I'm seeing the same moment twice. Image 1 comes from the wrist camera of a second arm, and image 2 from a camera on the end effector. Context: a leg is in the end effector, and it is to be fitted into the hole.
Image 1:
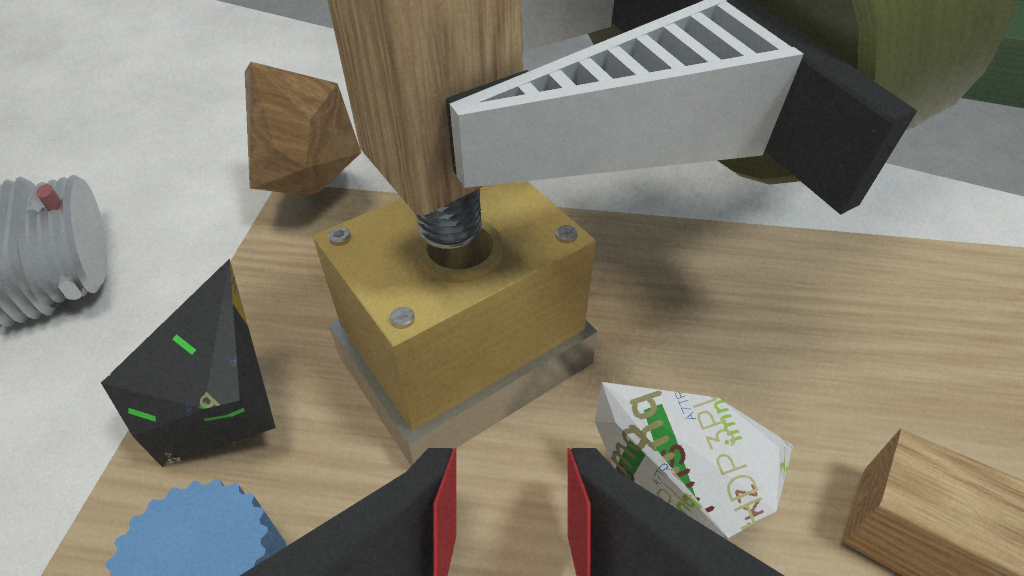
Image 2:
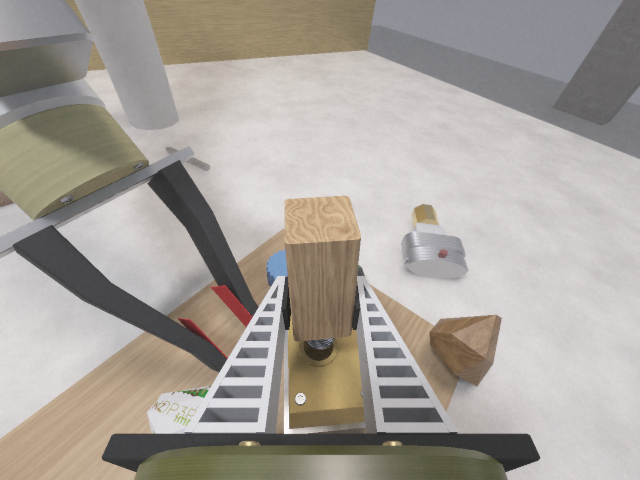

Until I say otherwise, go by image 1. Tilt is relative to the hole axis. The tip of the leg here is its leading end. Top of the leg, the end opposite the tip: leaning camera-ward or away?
Camera-ward

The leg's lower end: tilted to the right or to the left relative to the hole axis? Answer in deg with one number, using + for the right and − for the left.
1
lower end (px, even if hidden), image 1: (449, 225)
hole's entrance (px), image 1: (459, 245)
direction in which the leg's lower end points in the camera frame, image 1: [0.00, 0.59, 0.80]
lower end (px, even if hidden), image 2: (320, 336)
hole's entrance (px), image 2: (318, 345)
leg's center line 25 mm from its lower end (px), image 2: (320, 310)
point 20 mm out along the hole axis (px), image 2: (321, 328)
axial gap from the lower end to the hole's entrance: 7.3 mm
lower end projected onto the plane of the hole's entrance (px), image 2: (319, 341)
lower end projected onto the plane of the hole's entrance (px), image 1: (452, 247)
